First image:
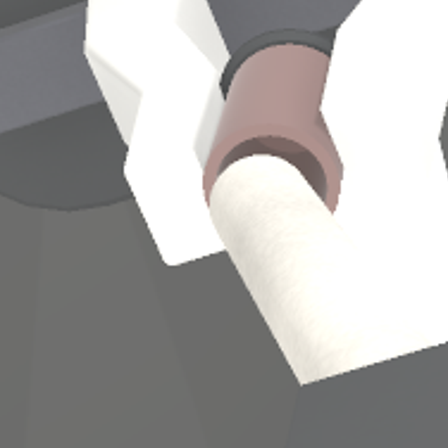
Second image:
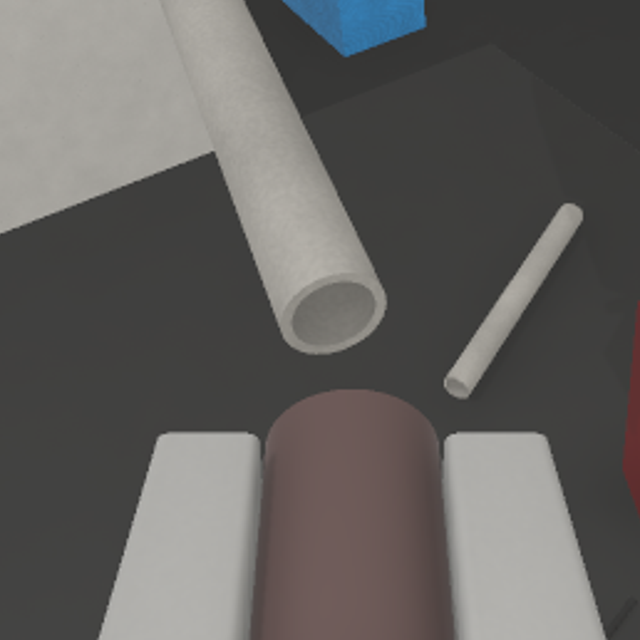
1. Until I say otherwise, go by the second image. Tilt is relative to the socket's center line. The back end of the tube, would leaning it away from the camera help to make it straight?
Yes

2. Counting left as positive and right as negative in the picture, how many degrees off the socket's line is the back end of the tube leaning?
17.8°

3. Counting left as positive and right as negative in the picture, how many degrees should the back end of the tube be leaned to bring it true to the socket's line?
-17.8°

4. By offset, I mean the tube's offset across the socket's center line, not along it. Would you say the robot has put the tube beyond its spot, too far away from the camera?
No

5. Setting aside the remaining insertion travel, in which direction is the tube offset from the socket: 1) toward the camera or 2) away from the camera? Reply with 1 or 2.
1

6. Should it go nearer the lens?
No

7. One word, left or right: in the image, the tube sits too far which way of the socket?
left

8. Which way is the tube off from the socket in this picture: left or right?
left

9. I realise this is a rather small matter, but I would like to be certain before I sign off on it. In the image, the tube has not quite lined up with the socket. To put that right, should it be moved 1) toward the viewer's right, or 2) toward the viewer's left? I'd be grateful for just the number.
1
